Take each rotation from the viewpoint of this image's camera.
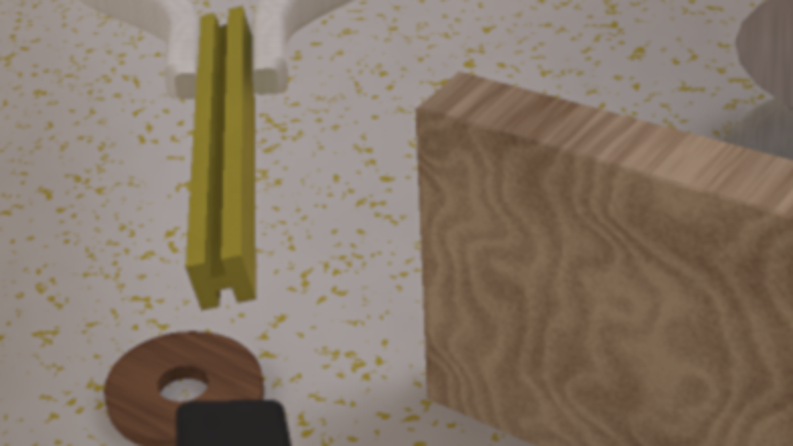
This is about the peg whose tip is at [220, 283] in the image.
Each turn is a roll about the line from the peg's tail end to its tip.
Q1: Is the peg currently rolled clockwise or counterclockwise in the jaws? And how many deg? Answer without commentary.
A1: Counterclockwise, 12 degrees
